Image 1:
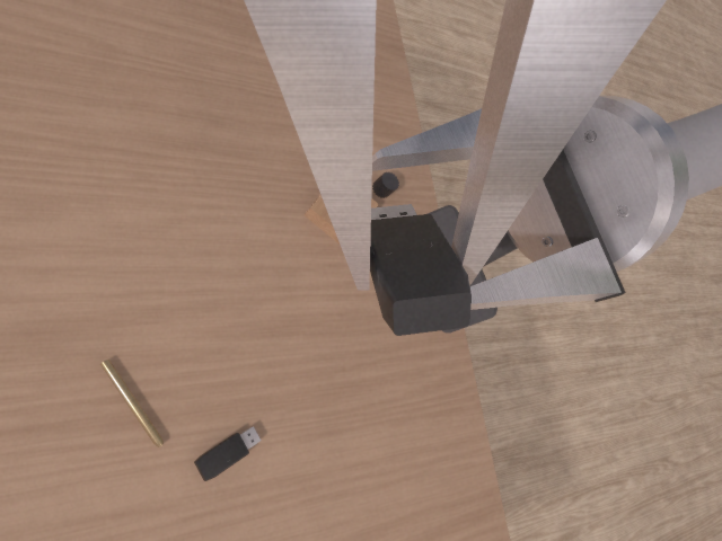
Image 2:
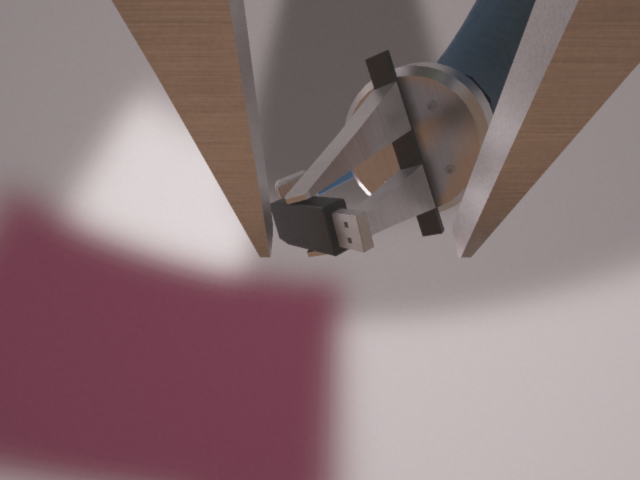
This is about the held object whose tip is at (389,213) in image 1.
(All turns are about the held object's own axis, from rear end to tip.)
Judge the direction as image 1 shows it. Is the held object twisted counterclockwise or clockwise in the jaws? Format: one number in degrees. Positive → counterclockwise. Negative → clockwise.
3

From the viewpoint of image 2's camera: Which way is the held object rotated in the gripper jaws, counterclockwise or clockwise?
clockwise
